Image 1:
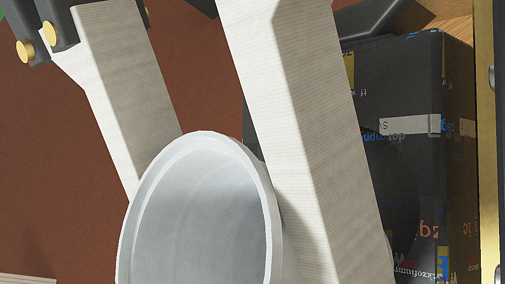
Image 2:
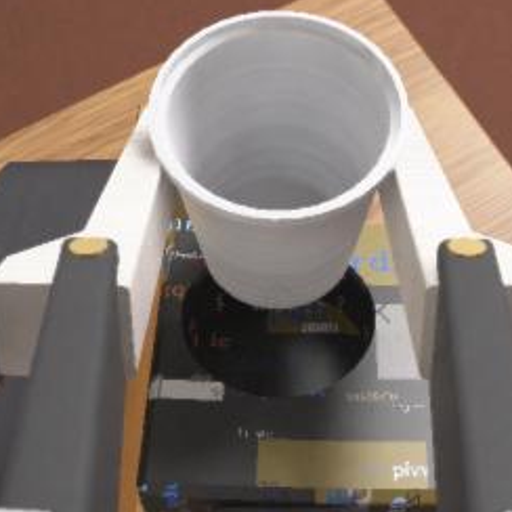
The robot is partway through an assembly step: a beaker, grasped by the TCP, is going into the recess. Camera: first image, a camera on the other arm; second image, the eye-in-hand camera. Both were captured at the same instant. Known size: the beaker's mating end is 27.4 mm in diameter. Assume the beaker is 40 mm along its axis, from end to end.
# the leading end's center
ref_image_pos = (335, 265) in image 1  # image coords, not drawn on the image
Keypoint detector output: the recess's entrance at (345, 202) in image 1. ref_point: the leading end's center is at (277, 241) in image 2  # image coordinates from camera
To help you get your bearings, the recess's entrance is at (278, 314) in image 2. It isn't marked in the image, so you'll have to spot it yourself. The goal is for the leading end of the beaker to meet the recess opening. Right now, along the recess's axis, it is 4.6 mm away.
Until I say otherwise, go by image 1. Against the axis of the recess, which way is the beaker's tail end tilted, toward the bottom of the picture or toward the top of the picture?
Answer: Up
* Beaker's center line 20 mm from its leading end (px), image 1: (270, 260)
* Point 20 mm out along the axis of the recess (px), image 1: (284, 206)
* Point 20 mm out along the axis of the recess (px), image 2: (278, 242)
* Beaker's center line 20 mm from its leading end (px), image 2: (277, 181)
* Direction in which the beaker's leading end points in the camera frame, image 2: [-0.01, 0.58, 0.81]
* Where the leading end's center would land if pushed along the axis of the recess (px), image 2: (277, 257)
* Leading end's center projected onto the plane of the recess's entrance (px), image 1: (347, 262)
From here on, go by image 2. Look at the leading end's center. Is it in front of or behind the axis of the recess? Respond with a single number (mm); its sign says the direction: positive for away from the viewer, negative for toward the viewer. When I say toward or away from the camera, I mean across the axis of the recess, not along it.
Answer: 13
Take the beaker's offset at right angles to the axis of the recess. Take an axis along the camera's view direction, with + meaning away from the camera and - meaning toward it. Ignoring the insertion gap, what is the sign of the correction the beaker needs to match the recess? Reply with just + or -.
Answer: -
